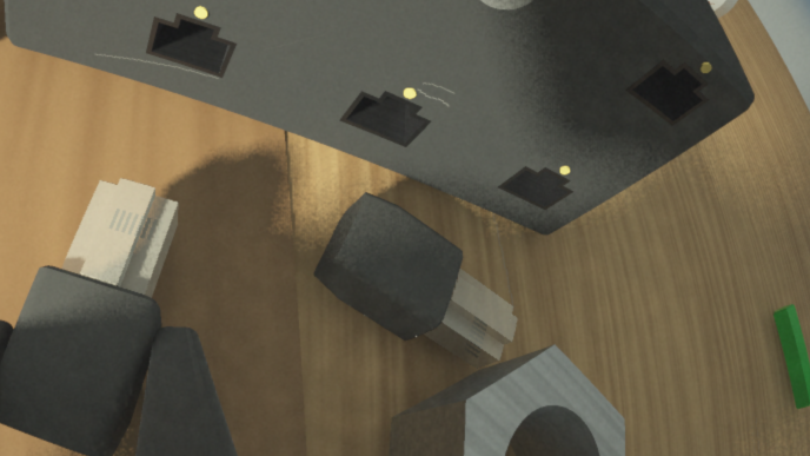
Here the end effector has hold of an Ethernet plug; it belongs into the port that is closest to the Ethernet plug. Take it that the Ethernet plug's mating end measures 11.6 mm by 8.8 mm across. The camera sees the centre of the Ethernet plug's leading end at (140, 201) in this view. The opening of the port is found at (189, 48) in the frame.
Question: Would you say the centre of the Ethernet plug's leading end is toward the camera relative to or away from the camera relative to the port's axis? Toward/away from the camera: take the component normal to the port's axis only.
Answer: away
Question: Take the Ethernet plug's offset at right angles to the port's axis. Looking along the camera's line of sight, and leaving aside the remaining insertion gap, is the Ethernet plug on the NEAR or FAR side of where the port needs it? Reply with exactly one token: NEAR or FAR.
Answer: FAR
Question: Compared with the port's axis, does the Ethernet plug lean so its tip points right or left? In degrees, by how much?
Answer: 4° right
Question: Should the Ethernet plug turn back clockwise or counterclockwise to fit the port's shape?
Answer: clockwise
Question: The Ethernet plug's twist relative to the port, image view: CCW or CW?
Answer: CCW
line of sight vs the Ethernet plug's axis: 63°
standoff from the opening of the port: 28 mm
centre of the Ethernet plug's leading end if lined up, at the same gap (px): (140, 187)
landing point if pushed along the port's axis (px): (187, 64)
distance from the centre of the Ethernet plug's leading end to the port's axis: 4 mm
